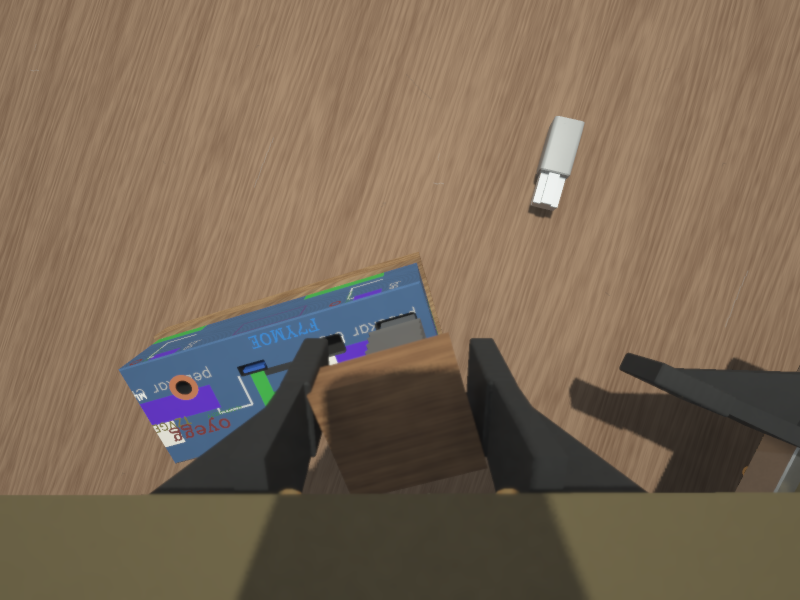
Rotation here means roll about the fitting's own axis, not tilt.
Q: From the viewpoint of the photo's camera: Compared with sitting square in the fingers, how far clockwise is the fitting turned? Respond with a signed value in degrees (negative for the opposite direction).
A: -17

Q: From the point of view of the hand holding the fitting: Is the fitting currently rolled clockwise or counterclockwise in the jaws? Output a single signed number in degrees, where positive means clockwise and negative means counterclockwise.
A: -17

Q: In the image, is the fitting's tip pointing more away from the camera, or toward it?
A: Away

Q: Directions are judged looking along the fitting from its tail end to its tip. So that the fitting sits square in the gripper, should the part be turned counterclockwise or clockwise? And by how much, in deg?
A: 17° clockwise

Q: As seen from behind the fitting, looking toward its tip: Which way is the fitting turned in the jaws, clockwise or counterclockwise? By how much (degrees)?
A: 17° counterclockwise
